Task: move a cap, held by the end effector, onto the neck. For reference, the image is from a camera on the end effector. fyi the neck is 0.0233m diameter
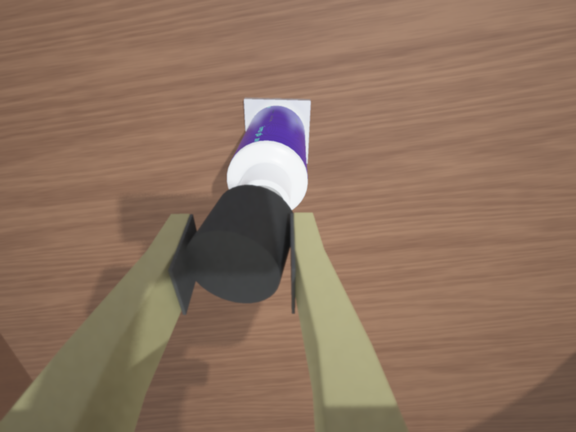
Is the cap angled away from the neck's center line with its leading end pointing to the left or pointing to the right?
Right
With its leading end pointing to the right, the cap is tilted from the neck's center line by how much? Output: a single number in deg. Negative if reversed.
8
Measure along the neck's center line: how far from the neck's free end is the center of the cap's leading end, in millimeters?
18.8 mm
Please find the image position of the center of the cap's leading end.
[255, 219]
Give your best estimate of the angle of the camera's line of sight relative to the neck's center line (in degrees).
30°
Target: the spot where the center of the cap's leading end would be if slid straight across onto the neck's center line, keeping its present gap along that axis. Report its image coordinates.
[257, 230]
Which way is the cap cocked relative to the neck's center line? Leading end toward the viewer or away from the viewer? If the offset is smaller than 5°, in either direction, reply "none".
Toward
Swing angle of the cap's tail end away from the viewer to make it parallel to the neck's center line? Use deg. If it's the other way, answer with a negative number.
-7
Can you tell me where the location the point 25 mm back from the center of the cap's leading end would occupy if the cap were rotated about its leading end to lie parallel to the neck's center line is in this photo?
[245, 264]
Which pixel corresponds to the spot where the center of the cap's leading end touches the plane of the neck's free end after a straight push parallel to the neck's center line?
[261, 195]
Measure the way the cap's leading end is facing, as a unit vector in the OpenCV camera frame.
[0.19, -0.57, 0.80]
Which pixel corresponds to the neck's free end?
[262, 205]
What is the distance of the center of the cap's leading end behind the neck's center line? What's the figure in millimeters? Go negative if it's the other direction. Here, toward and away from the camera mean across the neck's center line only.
-4.5
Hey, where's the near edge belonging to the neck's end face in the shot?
[267, 182]
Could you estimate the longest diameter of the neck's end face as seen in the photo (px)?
54 px
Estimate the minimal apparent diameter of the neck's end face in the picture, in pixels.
46 px
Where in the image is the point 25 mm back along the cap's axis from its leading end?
[232, 268]
